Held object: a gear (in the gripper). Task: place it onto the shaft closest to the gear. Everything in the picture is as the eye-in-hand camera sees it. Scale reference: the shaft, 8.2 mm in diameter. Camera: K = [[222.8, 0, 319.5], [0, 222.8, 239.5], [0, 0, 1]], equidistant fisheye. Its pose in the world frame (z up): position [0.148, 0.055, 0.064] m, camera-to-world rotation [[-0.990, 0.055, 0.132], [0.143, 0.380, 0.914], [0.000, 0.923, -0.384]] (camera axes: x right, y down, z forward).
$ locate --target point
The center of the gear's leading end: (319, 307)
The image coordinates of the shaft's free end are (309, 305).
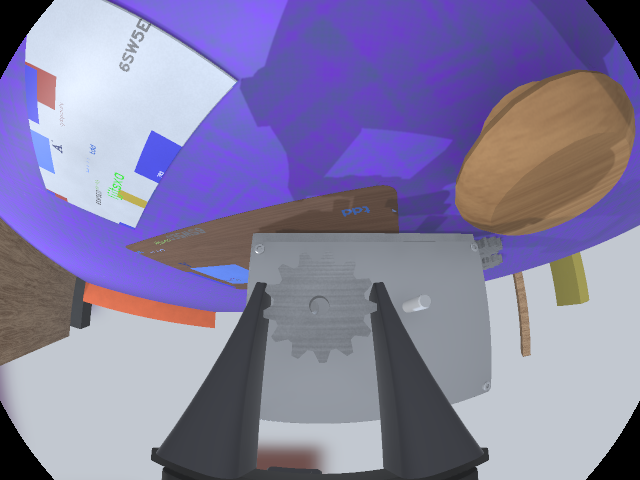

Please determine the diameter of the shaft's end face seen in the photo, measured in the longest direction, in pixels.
14

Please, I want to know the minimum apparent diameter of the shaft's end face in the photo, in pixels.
13

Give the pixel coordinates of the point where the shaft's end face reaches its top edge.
(310, 299)

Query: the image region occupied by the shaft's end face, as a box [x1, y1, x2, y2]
[303, 299, 316, 312]

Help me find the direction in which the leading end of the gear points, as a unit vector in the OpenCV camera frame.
[0.03, 0.38, 0.93]

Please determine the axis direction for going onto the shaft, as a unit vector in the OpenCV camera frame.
[0.00, 0.38, 0.92]

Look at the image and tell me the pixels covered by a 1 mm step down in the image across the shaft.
2.0

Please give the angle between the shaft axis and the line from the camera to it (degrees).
6

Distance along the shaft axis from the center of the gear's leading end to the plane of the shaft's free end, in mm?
Hard to tell when looking along the axis: probably 0 to 10 mm. A look from the side would help.

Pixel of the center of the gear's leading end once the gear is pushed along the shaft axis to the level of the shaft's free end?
(319, 308)

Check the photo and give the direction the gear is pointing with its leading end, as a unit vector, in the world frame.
[0.11, 0.99, -0.01]

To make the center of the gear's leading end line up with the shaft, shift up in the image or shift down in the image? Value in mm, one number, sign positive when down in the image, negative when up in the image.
-1.2

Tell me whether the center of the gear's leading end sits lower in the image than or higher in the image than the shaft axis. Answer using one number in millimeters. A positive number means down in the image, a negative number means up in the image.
+1.2

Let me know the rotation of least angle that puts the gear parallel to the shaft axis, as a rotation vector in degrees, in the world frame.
[0, 0, -2]

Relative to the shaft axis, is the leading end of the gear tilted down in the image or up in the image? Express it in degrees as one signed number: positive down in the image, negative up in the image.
0

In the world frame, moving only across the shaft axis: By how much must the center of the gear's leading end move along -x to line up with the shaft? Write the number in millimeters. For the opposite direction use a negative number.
-4.8
